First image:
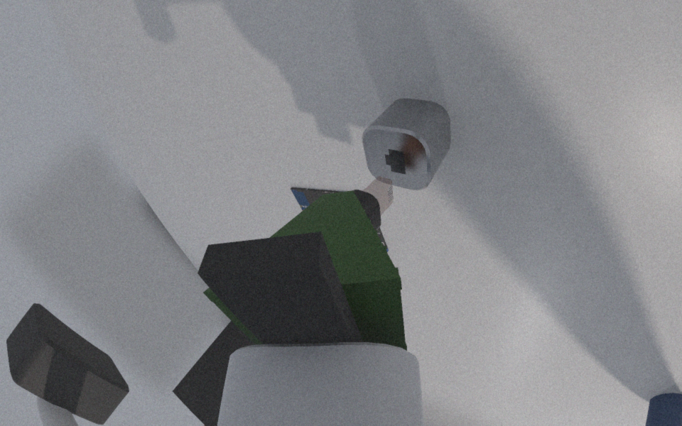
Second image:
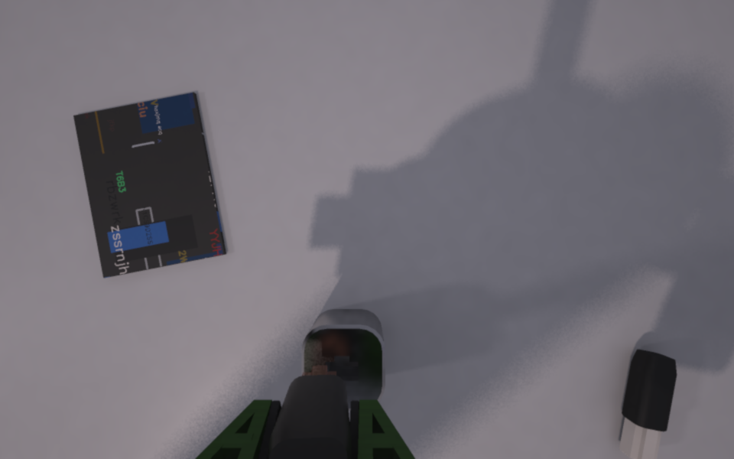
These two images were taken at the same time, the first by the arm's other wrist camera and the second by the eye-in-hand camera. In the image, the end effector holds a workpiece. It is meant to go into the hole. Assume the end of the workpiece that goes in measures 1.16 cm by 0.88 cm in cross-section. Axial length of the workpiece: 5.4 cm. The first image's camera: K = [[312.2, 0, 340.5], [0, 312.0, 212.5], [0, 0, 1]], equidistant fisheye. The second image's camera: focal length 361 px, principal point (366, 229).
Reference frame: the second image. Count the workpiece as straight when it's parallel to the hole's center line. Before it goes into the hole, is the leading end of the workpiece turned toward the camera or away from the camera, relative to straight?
away
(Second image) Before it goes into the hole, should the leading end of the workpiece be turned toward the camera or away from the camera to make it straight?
toward
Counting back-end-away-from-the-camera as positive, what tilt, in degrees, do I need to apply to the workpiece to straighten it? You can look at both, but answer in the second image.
5.3 degrees
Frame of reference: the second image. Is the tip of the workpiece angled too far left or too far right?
Too far left
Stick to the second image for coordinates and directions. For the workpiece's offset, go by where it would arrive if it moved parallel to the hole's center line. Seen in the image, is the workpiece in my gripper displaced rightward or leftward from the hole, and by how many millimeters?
Leftward, 6.9 mm
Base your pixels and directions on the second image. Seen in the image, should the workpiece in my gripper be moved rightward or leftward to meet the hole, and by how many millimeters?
Rightward, 6.9 mm
